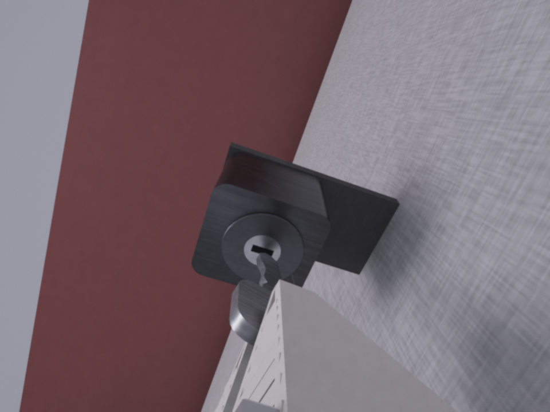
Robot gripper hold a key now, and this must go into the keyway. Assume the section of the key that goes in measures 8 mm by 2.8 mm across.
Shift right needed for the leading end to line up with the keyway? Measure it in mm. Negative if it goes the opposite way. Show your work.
Leading end at [266, 257], keyway at [262, 250]
Gap along the axis ≈ 3.9 mm
Pushed straight in, it lands at [266, 251]
Its miss has a component of 4.7 px right
Scale that way ≈ 2.63 px/mm
Offset = 4.7 / 2.63 = 1.8 mm
=> -1.8
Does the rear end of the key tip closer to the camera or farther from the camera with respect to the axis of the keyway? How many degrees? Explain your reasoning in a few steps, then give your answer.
Leading end at [266, 257]
20 mm back along its center line: [269, 280]
If it were straight, that would be at [262, 293]
The difference has a component of 12.6 px closer to the camera
At about 2.48 px/mm, that's 12.6 / 2.48 = 5.1 mm
Its rear end leans asin(5.1 / 20) = 15° that way, so its leading end points farther from the camera
=> 15° closer
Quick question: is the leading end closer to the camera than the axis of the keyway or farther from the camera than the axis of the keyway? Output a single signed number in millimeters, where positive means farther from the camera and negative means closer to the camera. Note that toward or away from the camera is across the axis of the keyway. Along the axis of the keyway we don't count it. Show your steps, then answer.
Leading end at [266, 257], keyway at [262, 250]
Gap along the axis ≈ 3.9 mm
Pushed straight in, it lands at [266, 251]
Its miss has a component of 0.4 px farther from the camera
Scale that way ≈ 2.19 px/mm
Offset = 0.4 / 2.19 = 0.2 mm
=> 0.2
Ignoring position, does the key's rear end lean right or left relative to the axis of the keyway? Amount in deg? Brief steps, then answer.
Leading end at [266, 257]
20 mm back along its center line: [269, 280]
If it were straight, that would be at [262, 293]
The difference has a component of 5.2 px right
At about 3.15 px/mm, that's 5.2 / 3.15 = 1.7 mm
Its rear end leans asin(1.7 / 20) = 5° that way, so its leading end points left
=> 5° right
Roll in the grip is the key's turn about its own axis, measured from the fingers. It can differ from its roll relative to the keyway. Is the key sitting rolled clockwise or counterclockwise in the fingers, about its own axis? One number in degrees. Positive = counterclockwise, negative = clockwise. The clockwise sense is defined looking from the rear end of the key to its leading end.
-8
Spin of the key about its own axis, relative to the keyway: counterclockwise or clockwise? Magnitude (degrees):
13° clockwise
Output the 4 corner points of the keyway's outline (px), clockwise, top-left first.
[253, 244], [274, 250], [271, 257], [250, 251]
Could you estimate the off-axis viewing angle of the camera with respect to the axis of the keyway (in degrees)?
34
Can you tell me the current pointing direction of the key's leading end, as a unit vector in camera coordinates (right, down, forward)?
[-0.07, -0.21, 0.97]
